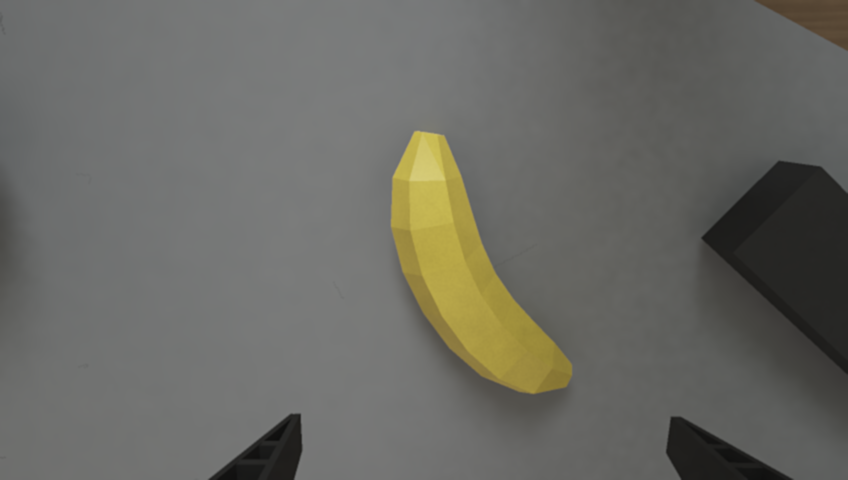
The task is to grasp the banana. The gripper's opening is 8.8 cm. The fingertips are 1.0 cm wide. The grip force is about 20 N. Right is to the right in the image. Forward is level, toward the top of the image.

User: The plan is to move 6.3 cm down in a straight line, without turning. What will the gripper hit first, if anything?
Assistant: Nothing
